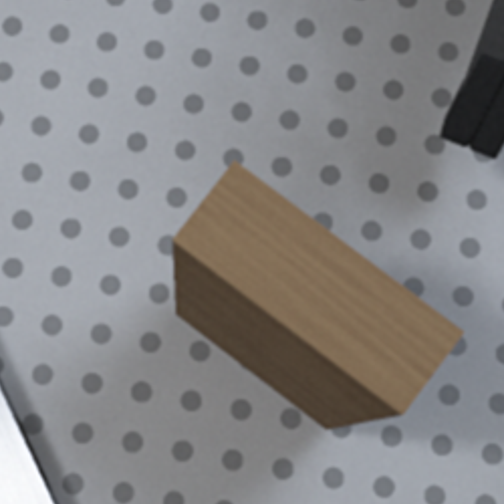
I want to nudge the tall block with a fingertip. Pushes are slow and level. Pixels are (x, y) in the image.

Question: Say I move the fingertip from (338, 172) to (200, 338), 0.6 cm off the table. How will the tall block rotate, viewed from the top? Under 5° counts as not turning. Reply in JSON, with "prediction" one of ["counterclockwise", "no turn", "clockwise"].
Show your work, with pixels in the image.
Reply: In the image, it goes mostly down.
The center of mass is at (289, 321). Projected to the push's height, it's at (272, 343).
The push's line passes left of the center of mass.
Pushing down, left of the center of mass, turns it counterclockwise.
Answer: {"prediction": "counterclockwise"}
